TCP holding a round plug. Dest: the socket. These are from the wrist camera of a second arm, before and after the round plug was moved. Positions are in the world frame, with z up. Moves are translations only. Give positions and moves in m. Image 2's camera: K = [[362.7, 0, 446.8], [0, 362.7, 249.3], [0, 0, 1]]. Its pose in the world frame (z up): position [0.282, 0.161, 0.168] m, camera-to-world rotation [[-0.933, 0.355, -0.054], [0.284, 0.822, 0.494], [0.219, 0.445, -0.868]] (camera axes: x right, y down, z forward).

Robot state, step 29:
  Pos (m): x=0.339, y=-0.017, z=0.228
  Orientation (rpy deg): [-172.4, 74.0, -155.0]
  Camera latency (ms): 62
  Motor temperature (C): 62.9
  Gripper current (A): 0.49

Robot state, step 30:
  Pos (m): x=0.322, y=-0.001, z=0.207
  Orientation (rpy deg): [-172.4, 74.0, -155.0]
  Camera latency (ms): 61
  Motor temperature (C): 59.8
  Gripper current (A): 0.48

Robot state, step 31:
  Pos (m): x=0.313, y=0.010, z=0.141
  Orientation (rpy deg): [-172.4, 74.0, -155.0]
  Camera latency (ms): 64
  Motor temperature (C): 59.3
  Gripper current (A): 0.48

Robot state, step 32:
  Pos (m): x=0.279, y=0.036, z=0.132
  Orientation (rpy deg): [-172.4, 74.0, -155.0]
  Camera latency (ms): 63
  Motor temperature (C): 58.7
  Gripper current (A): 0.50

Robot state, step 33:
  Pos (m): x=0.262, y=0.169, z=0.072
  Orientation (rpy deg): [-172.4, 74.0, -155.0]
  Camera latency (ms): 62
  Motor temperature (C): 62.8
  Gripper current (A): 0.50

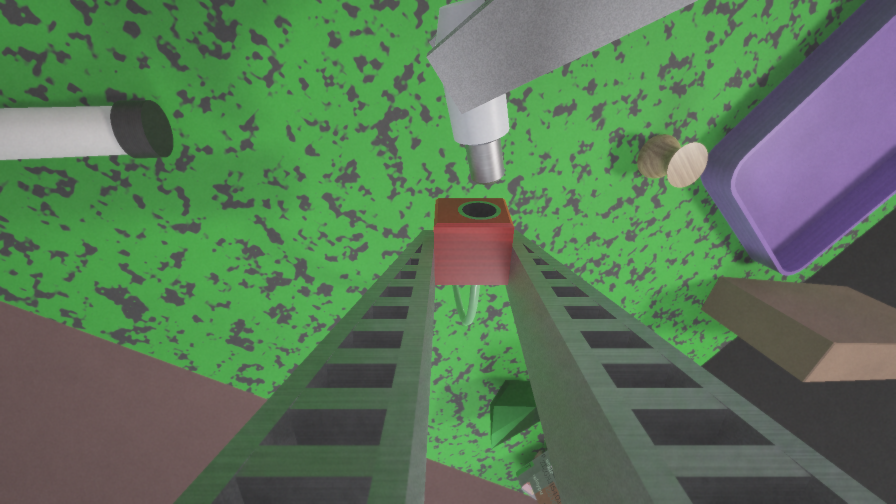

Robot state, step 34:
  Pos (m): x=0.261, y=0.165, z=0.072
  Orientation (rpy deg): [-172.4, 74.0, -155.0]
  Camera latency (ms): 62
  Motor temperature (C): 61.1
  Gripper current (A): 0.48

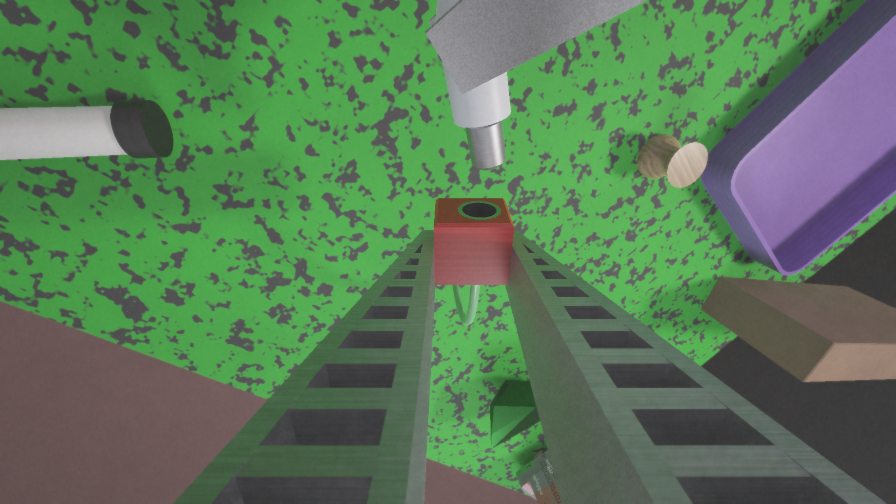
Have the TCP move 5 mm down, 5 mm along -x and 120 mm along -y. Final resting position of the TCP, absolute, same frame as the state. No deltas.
x=0.256, y=0.045, z=0.067

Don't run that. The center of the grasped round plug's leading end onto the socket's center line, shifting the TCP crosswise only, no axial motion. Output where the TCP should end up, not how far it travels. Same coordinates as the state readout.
x=0.264, y=0.164, z=0.076
